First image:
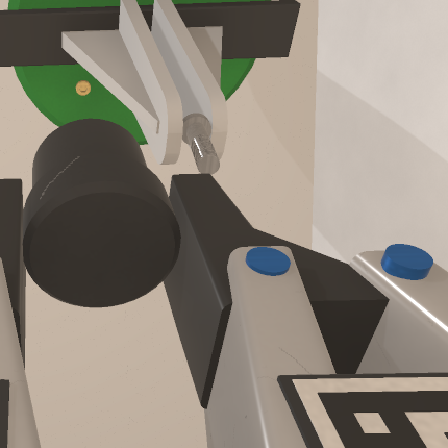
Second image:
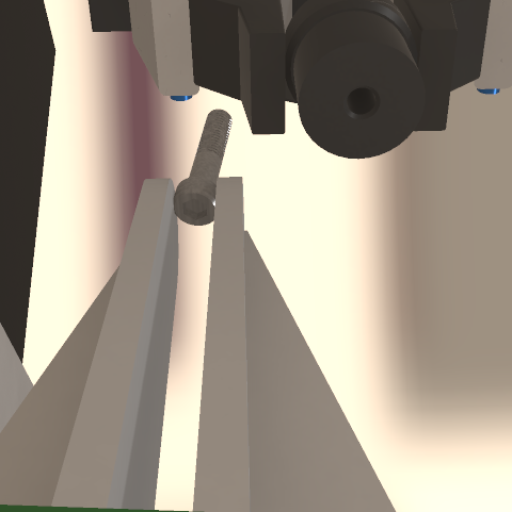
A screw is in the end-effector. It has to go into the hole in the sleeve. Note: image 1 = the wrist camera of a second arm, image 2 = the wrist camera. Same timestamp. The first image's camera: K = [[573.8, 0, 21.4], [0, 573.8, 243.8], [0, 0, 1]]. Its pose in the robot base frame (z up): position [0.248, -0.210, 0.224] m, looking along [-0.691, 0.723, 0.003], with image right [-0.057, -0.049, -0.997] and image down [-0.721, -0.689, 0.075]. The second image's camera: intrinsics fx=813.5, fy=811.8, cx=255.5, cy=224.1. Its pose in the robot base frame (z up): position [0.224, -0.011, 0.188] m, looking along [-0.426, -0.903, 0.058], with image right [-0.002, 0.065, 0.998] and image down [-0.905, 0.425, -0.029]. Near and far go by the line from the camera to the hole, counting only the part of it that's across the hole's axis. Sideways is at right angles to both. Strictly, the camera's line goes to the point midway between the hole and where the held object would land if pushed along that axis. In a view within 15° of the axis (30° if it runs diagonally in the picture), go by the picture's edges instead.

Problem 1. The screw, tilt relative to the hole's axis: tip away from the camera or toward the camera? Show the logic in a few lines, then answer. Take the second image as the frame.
Tip at (219, 119)
20 mm back along its center line: (197, 200)
If it were straight, that would be at (215, 186)
The difference has a component of 13.9 px away from the camera
At about 6.64 px/mm, that's 13.9 / 6.64 = 2.1 mm
Its back end leans asin(2.1 / 20) = 6° that way, so its tip points toward the camera
So: Toward
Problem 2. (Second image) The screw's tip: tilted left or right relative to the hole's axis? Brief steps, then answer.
Tip at (219, 119)
20 mm back along its center line: (197, 200)
If it were straight, that would be at (215, 186)
The difference has a component of 21.0 px left
At about 7.62 px/mm, that's 21.0 / 7.62 = 2.8 mm
Its back end leans asin(2.8 / 20) = 8° that way, so its tip points right
So: Right
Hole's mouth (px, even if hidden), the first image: (87, 170)
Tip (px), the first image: (208, 165)
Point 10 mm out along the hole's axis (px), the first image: (83, 144)
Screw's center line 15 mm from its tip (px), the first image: (198, 137)
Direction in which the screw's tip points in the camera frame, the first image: [-0.14, 0.49, -0.86]
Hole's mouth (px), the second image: (361, 102)
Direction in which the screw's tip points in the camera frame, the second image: [0.11, -0.63, 0.76]
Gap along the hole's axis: 2.6 mm
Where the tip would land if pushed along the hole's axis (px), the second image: (220, 112)
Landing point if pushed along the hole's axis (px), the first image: (212, 172)
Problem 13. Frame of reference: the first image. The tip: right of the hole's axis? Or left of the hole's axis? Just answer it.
Right
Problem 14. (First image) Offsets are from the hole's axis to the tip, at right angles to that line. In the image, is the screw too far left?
No
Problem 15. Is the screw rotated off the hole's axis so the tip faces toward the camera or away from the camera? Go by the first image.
Toward
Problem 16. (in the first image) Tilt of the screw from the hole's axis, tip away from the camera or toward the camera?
Toward
